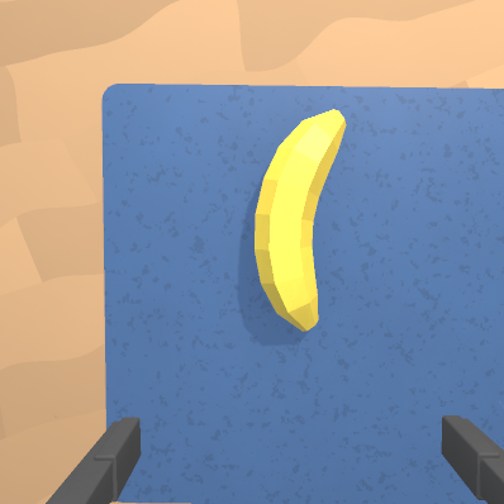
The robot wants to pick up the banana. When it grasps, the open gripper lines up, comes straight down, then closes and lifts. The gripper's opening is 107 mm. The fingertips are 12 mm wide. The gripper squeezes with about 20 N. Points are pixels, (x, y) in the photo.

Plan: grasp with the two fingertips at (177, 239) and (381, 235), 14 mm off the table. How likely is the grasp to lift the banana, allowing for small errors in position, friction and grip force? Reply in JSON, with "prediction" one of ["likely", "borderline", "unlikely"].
{"prediction": "borderline"}
